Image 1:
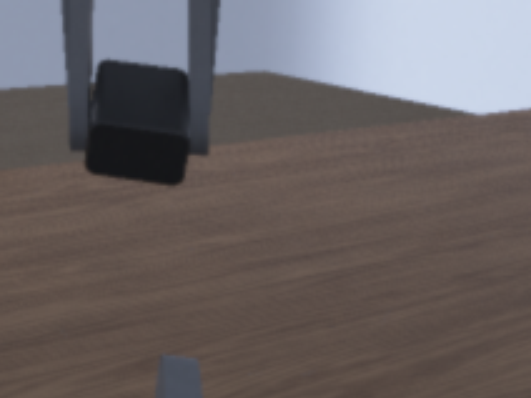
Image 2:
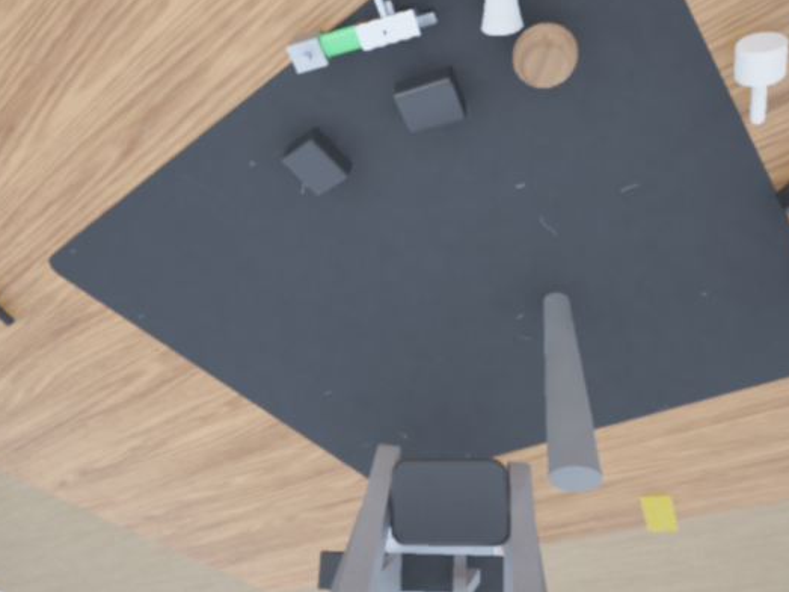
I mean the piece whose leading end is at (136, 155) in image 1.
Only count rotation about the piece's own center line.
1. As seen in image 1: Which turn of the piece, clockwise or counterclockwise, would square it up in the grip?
Counterclockwise
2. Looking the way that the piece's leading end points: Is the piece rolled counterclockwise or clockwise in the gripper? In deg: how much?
Counterclockwise, 7.0 degrees
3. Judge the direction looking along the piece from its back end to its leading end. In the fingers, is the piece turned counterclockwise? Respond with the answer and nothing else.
Yes
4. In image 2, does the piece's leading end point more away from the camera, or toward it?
Away
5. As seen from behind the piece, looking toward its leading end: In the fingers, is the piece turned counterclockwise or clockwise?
Counterclockwise
